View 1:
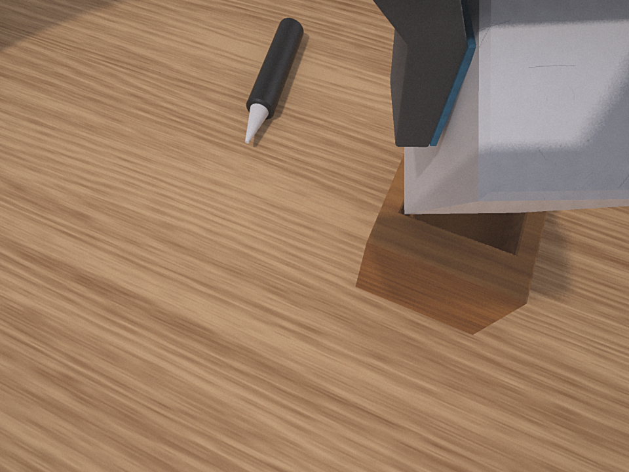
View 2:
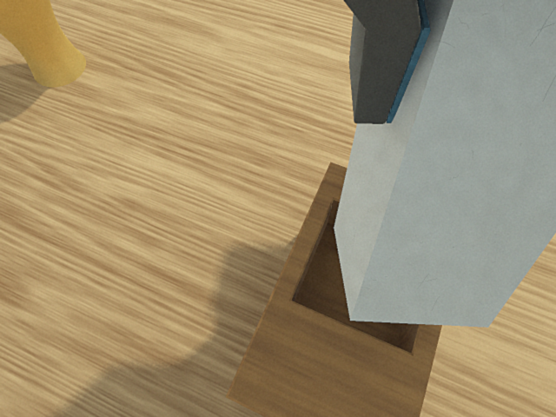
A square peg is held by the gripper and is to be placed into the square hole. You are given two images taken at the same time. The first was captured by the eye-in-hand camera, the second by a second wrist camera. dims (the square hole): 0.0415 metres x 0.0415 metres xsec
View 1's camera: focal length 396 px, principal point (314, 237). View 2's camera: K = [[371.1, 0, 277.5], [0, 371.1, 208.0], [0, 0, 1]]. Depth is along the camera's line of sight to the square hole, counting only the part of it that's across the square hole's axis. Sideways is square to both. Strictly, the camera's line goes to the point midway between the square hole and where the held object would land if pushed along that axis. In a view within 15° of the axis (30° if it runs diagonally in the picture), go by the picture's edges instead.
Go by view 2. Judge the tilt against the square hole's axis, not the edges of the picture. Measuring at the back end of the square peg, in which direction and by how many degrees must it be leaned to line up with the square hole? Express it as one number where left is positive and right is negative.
+5°
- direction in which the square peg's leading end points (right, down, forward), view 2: [-0.08, 0.79, 0.61]
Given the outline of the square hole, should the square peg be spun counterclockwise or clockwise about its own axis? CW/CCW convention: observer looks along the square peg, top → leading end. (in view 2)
clockwise
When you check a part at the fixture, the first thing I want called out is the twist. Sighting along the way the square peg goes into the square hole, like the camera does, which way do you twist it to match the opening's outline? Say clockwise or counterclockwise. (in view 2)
clockwise
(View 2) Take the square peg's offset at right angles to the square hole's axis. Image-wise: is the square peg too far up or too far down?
Too far down
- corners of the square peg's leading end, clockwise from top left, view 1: (407, 109), (513, 105), (512, 209), (407, 210)
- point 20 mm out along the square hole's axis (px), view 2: (383, 250)
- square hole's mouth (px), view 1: (471, 186)
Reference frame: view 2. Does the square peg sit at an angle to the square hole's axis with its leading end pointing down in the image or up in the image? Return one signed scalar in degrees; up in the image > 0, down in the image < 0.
-27
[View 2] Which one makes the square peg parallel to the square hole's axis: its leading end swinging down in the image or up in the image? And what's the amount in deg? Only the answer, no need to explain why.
27° up
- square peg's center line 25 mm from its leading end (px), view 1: (482, 145)
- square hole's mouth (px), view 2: (369, 269)
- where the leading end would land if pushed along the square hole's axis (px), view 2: (391, 282)
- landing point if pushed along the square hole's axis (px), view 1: (450, 176)
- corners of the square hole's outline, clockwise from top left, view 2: (333, 199), (442, 240), (411, 353), (291, 300)
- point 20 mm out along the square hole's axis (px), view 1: (492, 153)
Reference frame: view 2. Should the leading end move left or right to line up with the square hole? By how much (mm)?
7.1 mm left
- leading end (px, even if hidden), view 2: (400, 274)
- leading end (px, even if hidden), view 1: (459, 158)
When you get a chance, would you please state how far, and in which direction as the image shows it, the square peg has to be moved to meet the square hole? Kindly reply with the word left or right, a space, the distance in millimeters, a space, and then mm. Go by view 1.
right 8.5 mm
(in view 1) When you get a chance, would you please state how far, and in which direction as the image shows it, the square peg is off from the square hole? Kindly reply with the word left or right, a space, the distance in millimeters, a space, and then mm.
left 8.5 mm
